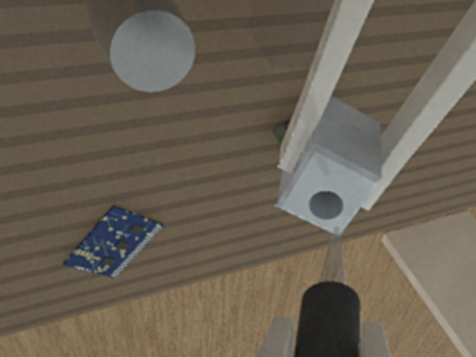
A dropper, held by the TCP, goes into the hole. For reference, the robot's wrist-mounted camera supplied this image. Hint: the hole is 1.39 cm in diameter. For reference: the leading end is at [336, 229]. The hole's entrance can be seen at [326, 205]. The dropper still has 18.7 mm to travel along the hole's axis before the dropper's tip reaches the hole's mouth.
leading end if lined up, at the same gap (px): [323, 234]
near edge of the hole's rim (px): [327, 190]
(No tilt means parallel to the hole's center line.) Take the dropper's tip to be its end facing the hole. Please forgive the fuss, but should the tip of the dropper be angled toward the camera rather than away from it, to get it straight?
Yes
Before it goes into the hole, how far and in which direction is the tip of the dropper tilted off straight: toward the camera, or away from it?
2° away from the camera
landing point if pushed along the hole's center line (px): [338, 199]
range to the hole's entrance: 21.6 cm
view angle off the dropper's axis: 35°
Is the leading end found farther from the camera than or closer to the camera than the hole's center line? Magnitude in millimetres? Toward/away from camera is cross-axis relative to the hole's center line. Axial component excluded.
closer, 3.2 mm
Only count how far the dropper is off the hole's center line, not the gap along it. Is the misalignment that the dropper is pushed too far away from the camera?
No
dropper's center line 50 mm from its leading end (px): [329, 325]
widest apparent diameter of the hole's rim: 35 px
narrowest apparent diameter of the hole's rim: 29 px
